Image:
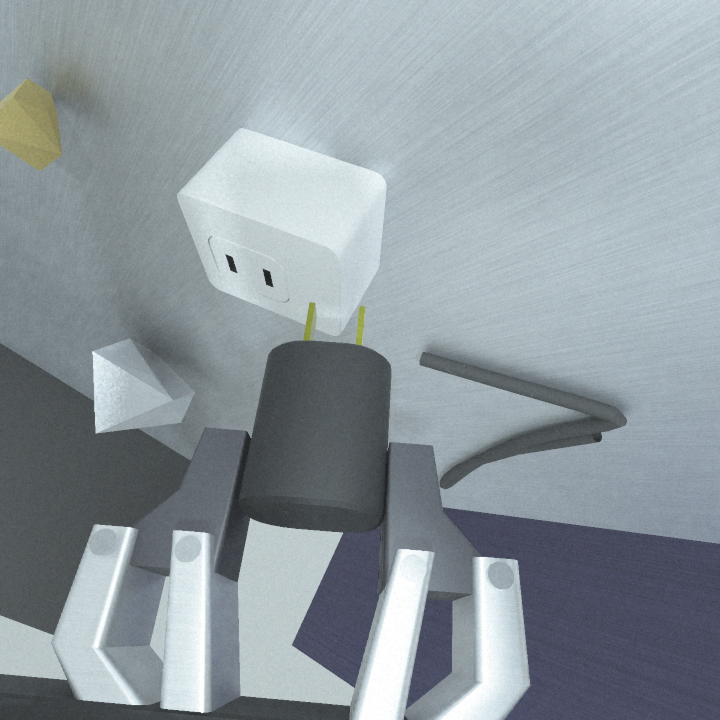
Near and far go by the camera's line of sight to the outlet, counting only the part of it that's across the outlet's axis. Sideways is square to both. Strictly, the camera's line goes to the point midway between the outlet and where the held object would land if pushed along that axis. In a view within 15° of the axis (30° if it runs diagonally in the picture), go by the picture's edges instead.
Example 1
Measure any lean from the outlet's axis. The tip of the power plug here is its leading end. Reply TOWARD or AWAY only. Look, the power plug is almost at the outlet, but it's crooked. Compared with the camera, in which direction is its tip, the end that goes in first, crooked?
AWAY
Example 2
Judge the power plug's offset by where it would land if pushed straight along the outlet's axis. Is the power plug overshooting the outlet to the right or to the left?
right
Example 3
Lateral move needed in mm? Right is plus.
-25.9 mm
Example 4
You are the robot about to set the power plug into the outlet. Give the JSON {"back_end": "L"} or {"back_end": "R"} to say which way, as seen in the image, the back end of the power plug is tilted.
{"back_end": "R"}
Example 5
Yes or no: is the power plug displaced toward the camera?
Yes
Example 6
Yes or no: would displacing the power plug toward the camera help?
No
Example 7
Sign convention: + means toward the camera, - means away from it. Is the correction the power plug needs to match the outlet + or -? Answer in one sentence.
The correction is -.
